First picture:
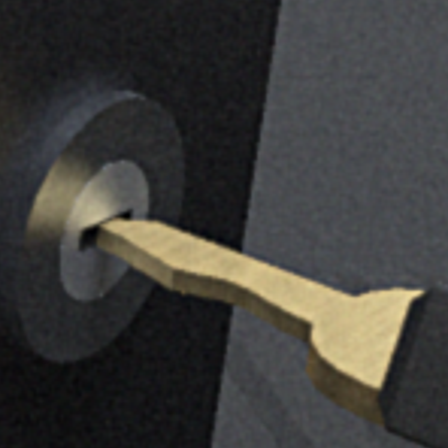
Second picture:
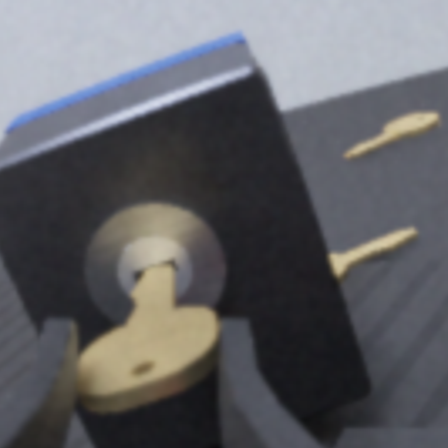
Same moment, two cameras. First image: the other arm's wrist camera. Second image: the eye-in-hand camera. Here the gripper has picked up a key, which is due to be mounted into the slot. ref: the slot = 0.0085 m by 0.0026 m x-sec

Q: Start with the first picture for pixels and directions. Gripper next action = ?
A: It's lined up and straight, so push it straight in.
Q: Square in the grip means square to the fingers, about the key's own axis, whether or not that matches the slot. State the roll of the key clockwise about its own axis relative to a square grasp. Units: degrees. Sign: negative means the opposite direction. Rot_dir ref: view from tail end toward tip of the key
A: -21
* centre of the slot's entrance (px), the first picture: (105, 231)
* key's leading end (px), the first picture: (105, 232)
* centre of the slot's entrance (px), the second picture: (155, 271)
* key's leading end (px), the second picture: (154, 272)
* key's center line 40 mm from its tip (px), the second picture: (147, 367)
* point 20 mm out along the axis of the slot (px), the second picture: (151, 313)
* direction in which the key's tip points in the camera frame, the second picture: [0.00, -0.44, 0.90]
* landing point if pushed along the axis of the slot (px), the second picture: (154, 271)
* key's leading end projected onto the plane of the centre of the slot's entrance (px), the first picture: (104, 232)
